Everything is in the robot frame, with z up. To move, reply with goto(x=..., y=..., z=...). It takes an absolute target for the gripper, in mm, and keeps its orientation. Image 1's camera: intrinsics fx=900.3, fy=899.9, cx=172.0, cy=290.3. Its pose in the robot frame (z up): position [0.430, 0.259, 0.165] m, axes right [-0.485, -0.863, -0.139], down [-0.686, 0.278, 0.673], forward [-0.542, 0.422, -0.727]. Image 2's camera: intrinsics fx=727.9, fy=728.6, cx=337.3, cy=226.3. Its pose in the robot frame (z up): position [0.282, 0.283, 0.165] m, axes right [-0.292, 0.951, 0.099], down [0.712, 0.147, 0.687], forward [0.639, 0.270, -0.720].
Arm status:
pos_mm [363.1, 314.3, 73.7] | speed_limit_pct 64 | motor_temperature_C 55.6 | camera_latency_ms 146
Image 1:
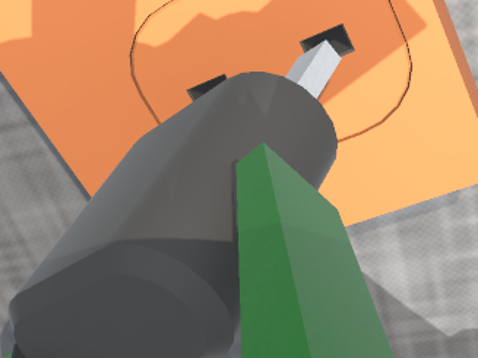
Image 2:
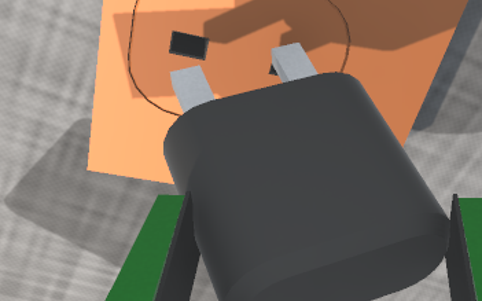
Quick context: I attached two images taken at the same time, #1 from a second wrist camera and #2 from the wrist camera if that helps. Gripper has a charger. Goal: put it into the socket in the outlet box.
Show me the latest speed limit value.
64%

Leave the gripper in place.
goto(x=363.1, y=314.3, z=73.7)

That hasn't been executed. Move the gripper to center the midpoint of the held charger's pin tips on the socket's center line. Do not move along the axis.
goto(x=364.0, y=315.3, z=73.7)
